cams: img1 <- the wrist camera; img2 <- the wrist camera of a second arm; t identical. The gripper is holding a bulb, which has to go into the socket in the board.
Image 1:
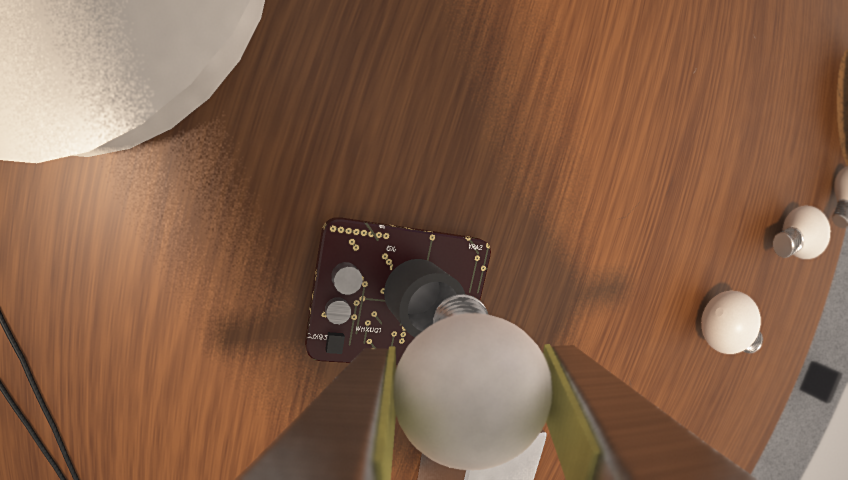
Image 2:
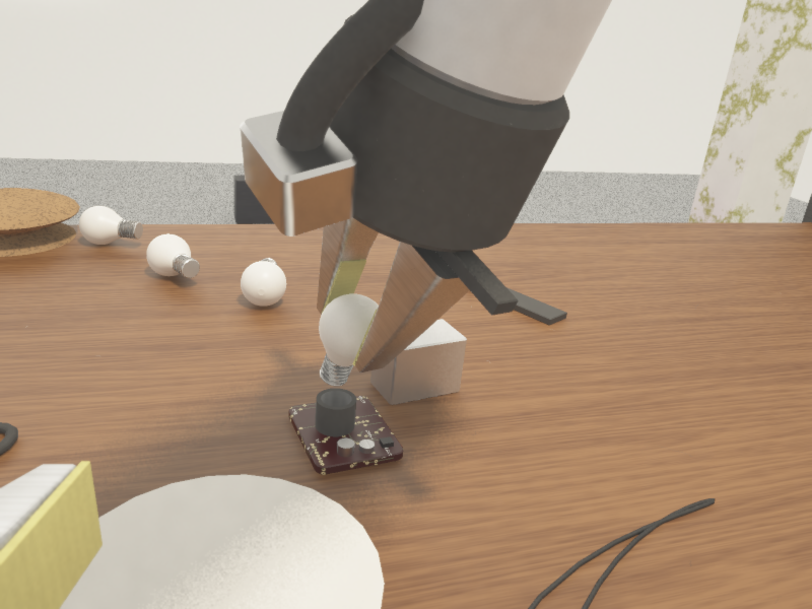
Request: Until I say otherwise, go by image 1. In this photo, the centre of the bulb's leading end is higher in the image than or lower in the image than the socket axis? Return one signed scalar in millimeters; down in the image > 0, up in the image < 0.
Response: -0.6
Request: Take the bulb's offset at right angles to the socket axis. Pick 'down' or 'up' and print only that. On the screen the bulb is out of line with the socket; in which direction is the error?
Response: up
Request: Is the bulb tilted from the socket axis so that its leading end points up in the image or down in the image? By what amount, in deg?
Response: up, 4 deg
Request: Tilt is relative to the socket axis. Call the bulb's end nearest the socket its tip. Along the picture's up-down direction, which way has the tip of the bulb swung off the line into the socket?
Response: Upward
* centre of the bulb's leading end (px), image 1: (460, 318)
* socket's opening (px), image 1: (433, 307)
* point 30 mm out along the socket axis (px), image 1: (484, 355)
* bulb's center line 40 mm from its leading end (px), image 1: (476, 418)
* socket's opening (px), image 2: (336, 398)
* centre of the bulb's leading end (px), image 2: (333, 376)
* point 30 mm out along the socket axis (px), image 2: (339, 342)
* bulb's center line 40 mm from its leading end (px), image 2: (358, 313)
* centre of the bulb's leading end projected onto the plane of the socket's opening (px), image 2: (332, 395)
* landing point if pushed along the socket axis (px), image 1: (444, 304)
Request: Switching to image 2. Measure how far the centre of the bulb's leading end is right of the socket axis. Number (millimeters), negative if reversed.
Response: -2.1
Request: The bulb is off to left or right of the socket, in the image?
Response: Left
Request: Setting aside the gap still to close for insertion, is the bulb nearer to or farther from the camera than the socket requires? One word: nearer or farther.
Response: farther
